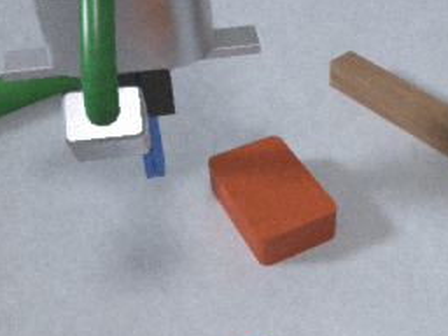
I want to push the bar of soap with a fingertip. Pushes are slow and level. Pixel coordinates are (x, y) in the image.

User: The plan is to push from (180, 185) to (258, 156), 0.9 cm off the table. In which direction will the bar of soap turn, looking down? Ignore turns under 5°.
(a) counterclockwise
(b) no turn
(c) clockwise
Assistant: c
